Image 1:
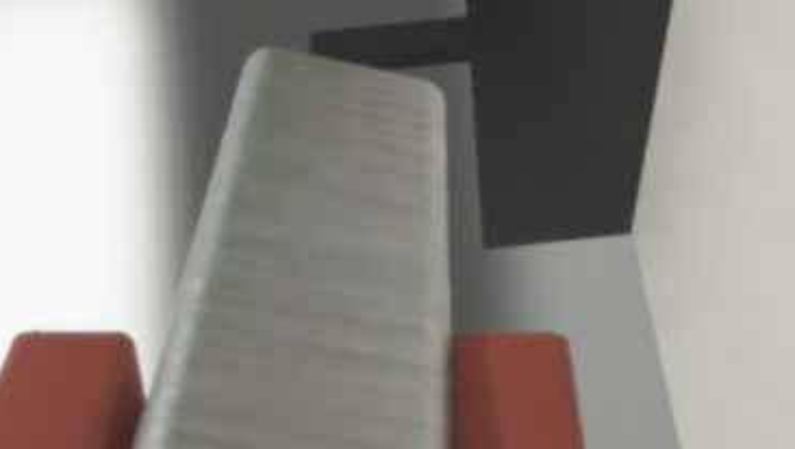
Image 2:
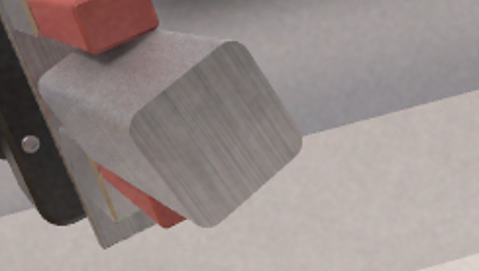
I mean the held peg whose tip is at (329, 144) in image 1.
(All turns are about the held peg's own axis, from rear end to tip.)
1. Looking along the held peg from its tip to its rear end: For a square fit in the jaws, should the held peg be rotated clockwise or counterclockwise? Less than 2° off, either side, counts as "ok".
Clockwise
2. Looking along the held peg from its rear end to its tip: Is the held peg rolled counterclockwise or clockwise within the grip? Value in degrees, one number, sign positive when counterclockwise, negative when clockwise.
-14
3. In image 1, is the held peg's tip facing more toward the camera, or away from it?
Away
